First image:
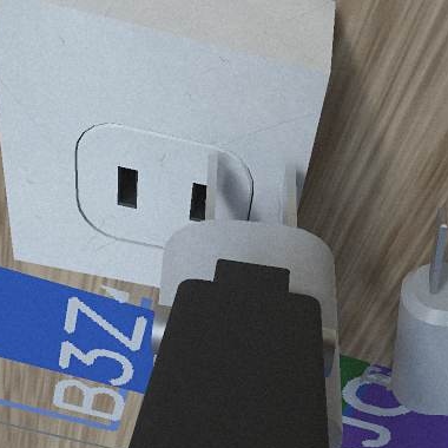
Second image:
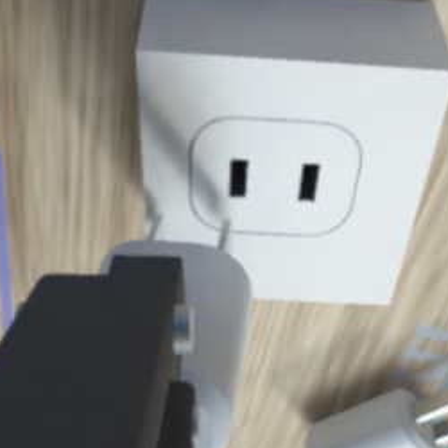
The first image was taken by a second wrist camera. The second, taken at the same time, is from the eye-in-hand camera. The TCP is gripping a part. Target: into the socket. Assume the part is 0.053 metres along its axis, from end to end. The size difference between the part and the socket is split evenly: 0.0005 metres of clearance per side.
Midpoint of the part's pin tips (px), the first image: (250, 171)
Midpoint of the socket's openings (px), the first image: (164, 195)
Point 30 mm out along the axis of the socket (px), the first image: (130, 315)
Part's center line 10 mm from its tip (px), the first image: (250, 216)
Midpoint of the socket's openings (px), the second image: (273, 180)
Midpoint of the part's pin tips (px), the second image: (194, 230)
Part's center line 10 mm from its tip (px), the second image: (185, 259)
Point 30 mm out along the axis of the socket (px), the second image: (277, 297)
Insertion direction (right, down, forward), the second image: [-0.01, -0.79, 0.61]
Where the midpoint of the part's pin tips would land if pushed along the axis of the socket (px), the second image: (194, 223)
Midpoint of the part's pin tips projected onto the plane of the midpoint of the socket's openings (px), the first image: (252, 163)
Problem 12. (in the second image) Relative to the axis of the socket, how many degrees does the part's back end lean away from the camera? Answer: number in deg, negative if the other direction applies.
-8
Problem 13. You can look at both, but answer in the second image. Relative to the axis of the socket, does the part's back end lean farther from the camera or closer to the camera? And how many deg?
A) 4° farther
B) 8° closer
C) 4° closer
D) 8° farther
B
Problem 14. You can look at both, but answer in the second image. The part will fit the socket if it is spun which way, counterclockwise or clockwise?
clockwise
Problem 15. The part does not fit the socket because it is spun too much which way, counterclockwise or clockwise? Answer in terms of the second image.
counterclockwise
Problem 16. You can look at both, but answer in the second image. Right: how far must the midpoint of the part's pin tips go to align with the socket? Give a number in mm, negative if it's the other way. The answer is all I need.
14.3
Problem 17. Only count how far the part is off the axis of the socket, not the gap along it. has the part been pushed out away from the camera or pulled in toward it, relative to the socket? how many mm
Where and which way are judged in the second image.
pushed out away from the camera, 10.0 mm
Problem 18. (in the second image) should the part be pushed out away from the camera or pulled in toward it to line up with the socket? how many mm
pulled in toward the camera, 10.0 mm
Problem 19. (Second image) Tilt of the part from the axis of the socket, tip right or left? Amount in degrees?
6° right
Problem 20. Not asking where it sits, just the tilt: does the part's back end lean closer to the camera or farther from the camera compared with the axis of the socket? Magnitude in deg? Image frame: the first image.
8° farther
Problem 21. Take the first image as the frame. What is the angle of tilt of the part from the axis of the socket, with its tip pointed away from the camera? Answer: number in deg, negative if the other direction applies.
-8
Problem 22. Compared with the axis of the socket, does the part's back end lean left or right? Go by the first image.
Right
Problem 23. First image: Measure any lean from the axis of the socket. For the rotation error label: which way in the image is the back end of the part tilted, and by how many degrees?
Right, 7°
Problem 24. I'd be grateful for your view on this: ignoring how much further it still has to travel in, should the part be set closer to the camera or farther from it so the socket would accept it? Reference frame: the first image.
farther
